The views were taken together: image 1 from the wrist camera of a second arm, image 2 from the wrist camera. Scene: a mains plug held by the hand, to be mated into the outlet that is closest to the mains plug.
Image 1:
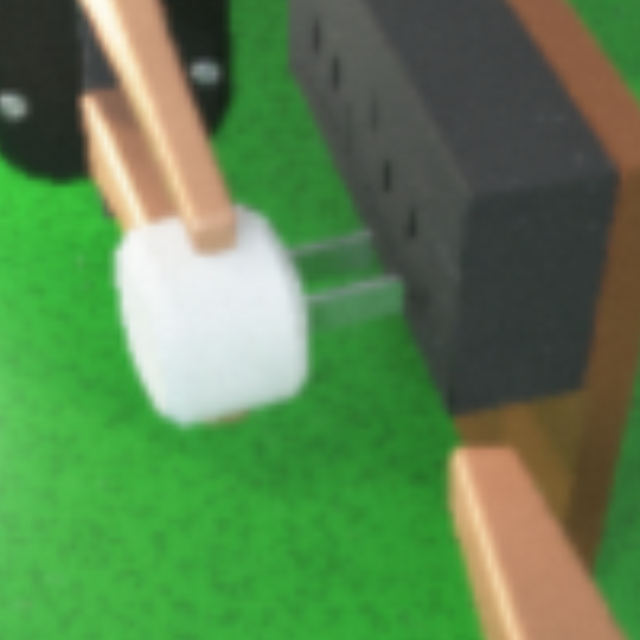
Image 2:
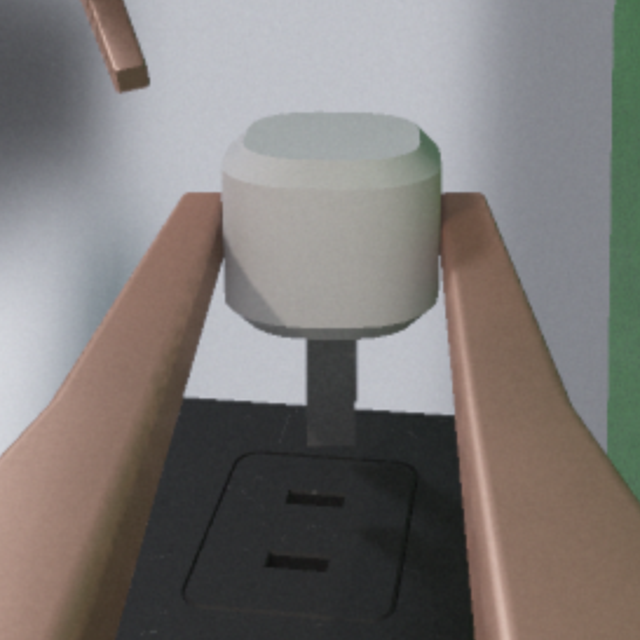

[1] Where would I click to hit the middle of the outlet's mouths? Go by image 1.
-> (399, 203)

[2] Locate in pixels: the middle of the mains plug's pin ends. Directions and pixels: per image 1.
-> (386, 270)

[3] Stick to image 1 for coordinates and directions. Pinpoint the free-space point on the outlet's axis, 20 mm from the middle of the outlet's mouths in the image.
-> (282, 223)

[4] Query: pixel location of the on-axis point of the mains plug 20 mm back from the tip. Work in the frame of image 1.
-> (268, 299)

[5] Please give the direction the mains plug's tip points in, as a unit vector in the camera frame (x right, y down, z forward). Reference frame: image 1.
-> [0.94, -0.25, 0.21]

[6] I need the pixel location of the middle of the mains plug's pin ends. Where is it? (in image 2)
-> (333, 423)

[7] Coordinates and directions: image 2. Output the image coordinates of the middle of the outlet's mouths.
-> (308, 528)

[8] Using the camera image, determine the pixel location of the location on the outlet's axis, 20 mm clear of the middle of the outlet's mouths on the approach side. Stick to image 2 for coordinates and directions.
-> (304, 392)

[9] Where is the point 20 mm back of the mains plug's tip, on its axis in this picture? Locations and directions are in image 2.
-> (333, 286)

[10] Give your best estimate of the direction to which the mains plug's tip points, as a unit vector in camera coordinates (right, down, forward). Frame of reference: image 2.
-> [-0.01, 0.96, 0.26]

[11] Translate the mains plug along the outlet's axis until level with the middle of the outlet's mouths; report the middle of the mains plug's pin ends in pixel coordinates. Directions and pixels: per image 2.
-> (333, 464)

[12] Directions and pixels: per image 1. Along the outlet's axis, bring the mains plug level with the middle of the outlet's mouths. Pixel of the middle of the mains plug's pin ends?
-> (426, 263)

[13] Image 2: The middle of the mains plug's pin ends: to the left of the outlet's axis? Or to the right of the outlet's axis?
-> right

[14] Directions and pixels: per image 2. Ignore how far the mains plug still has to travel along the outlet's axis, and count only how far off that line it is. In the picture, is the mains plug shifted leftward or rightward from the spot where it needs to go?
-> It's shifted rightward.

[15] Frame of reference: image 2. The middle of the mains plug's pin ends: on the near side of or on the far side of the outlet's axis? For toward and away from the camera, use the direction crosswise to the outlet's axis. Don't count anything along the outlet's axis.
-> far side

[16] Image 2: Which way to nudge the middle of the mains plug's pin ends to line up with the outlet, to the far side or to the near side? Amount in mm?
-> 13.7 mm to the near side

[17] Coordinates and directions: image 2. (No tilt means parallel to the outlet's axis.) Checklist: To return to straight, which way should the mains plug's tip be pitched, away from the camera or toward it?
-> The tip should be pitched 4.8° away from the camera.

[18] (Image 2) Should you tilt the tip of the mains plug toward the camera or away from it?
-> away

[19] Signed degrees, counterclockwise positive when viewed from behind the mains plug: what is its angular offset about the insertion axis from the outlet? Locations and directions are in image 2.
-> +7.1

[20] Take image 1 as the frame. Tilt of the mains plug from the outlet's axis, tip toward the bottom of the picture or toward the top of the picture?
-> up

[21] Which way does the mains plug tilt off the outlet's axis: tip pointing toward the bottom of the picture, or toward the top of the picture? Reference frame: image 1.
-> up
